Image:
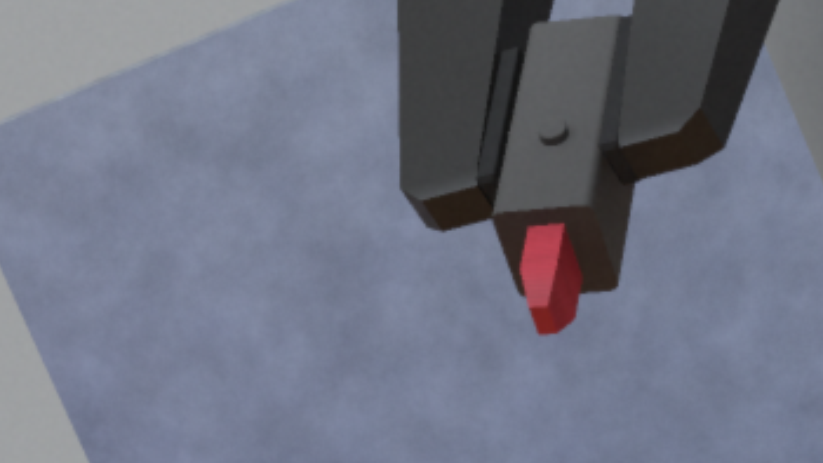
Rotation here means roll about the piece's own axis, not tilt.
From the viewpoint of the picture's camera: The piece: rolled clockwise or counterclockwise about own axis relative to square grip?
clockwise
